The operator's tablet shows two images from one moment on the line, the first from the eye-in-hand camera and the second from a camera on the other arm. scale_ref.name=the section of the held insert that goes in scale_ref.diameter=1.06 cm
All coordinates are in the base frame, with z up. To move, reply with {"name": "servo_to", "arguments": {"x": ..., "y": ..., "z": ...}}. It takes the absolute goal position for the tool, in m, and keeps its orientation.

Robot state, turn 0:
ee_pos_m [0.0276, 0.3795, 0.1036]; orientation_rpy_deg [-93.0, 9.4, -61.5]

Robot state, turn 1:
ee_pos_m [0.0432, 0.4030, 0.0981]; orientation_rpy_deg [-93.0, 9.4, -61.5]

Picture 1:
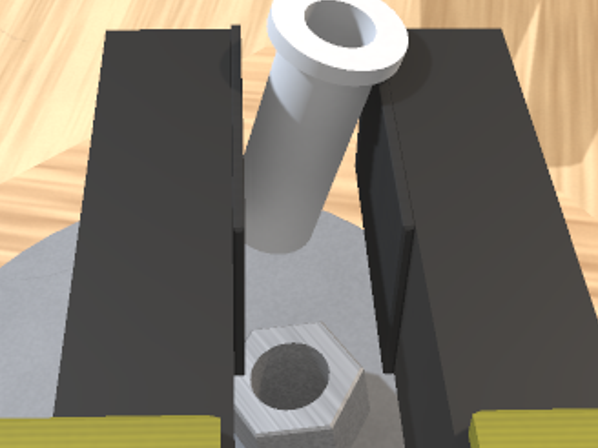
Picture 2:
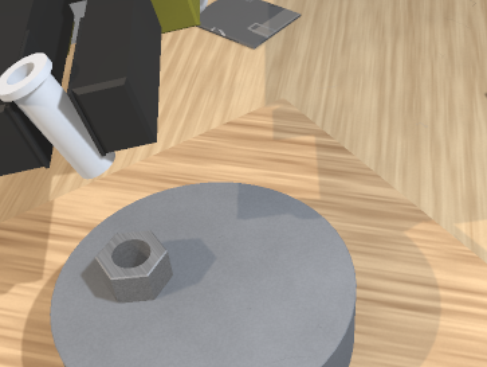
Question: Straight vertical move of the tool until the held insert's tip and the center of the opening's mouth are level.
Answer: {"name": "servo_to", "arguments": {"x": 0.0432, "y": 0.4030, "z": 0.0645}}
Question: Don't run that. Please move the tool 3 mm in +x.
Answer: {"name": "servo_to", "arguments": {"x": 0.0462, "y": 0.4030, "z": 0.0981}}
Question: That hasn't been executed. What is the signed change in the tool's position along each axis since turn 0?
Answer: [0.0156, 0.0235, -0.0055]
